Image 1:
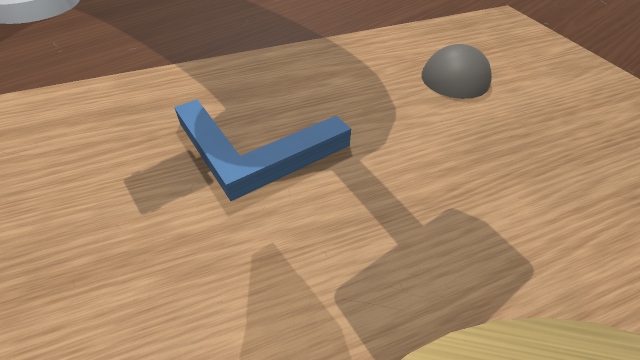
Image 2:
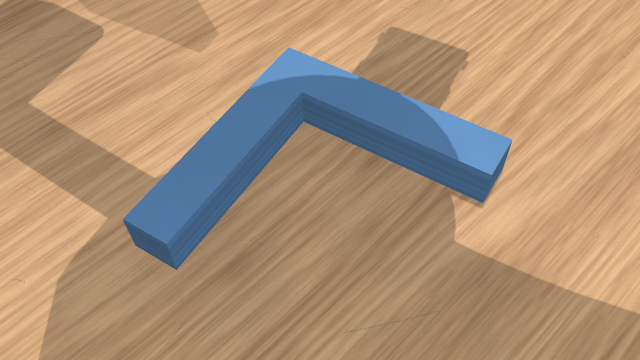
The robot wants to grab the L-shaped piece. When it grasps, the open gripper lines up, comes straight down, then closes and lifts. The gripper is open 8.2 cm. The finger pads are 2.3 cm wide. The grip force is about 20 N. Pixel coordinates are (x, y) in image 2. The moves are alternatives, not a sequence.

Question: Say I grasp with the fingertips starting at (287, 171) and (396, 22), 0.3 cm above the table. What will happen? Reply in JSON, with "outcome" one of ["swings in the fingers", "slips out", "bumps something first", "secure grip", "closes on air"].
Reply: {"outcome": "bumps something first"}

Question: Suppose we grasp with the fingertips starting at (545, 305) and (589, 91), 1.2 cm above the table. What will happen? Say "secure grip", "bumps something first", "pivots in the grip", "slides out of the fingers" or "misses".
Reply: misses

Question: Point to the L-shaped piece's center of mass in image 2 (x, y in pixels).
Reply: (310, 140)
